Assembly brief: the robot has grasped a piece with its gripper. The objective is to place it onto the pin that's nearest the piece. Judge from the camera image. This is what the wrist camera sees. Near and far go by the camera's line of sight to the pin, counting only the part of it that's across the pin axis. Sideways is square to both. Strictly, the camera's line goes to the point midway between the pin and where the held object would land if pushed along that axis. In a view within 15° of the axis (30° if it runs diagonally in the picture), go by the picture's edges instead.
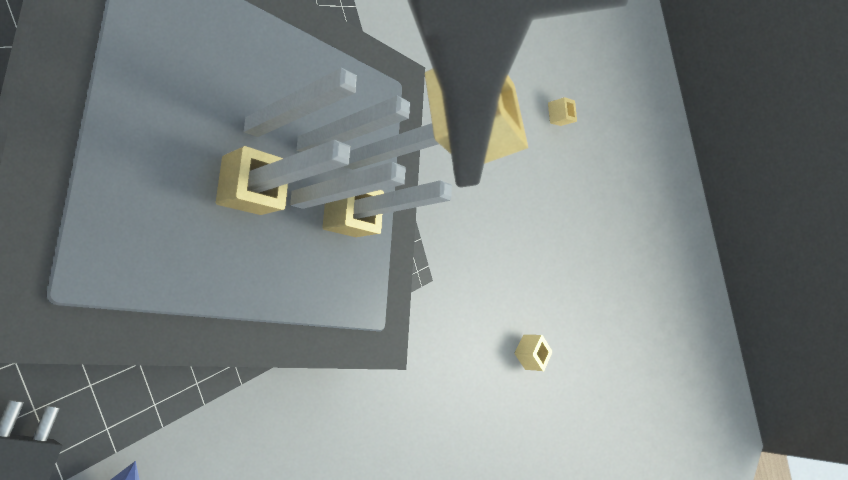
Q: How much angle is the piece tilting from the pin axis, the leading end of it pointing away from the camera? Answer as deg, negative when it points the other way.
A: -21

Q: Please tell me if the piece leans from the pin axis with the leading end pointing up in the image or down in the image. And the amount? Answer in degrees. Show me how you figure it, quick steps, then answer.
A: Leading end at [446, 122]
10 mm back along its center line: [481, 108]
If it were straight, that would be at [476, 112]
The difference has a component of 2.3 px up in the image
At about 3.96 px/mm, that's 2.3 / 3.96 = 0.6 mm
Its tail end leans asin(0.6 / 10) = 3° that way, so its leading end points down in the image
Answer: 3 degrees down

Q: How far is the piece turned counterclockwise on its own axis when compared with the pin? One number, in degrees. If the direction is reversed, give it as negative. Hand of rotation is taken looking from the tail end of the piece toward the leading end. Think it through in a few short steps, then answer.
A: Across its leading end, its midline runs from [441, 90] to [452, 156]
Matched to the pin, that would run from [441, 89] to [452, 156]
So it's rolled about 1° clockwise
Answer: -1

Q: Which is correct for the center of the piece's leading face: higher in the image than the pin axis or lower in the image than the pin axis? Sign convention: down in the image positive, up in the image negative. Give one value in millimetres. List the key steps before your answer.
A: Leading end at [446, 122], pin at [343, 151]
Gap along the axis ≈ 45.0 mm
Pushed straight on, it lands at [343, 156]
Its miss has a component of 4.7 px down in the image
Scale that way ≈ 3.13 px/mm
Offset = 4.7 / 3.13 = 1.5 mm
Answer: +1.5

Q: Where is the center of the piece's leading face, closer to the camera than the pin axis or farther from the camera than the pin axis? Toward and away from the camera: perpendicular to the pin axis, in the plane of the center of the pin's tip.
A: closer

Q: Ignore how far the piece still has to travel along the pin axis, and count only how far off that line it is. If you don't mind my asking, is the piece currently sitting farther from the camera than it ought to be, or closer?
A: closer
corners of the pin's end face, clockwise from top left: [339, 143], [349, 147], [348, 159], [337, 155]
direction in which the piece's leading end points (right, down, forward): [-0.87, 0.27, 0.41]
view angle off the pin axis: 40 degrees
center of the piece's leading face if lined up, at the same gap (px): [446, 116]
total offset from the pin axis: 1.7 mm
